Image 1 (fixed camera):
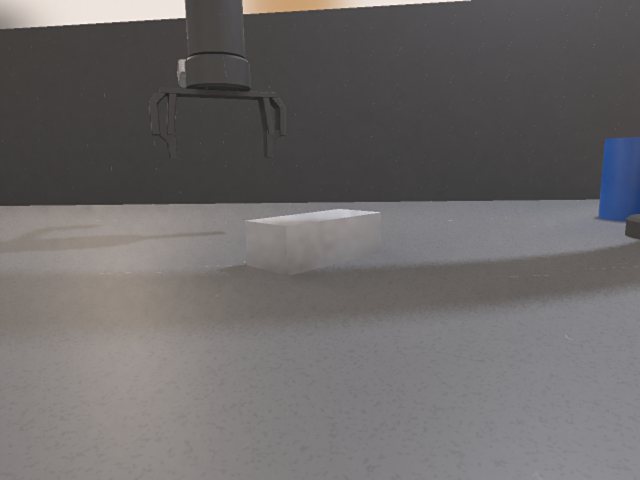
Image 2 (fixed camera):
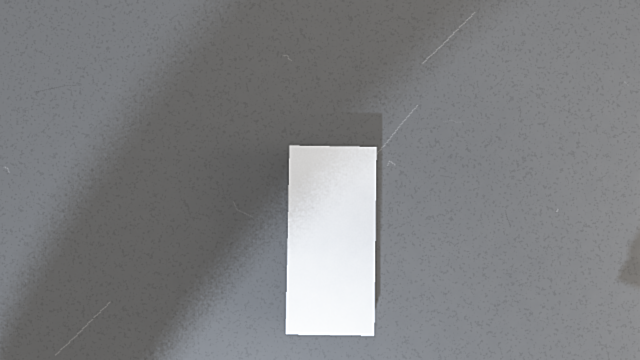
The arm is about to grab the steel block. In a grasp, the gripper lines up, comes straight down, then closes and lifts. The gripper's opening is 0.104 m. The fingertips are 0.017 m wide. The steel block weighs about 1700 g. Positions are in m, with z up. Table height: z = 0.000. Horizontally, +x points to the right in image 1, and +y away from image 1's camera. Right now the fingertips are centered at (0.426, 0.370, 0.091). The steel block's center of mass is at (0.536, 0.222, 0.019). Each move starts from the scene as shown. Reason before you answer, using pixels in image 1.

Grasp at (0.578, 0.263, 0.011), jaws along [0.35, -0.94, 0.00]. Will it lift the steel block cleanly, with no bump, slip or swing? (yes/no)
Open fingertips: (339, 230) and (387, 246)
Their height above the table: 0.011 m
Way in: clear.
The fingers overlap it by 0.027 m from their tips.
They meet a corner or a slope.
That's too steep for friction to hold.
Answer: no

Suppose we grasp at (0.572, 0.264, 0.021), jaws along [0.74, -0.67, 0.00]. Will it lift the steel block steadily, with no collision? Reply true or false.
Open fingertips: (314, 223) and (400, 231)
Their height above the table: 0.021 m
Way in: clear.
The fingers overlap it by 0.016 m from their tips.
Width at the pads: 0.051 m
Once gripped, the pads press on it head-on.
Weight: about 1700 g
Center of mass: (317, 237), 0.054 m horizontally from the middle of where it's gripped
That's more twist than the pads can resist.
Answer: false
